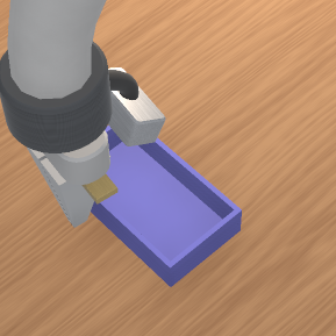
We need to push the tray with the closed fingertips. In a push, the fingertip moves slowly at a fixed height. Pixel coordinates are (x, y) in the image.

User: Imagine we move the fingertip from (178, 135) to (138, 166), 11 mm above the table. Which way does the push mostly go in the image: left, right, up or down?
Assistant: left

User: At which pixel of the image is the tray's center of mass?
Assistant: (148, 199)

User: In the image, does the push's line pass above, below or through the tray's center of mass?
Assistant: Above it

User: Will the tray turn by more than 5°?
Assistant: Yes.
